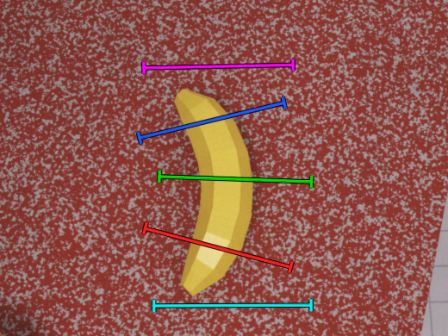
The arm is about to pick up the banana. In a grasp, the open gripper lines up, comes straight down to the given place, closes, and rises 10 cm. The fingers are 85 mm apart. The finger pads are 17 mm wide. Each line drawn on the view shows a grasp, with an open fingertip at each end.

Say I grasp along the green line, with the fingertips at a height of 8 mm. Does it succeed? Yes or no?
Yes
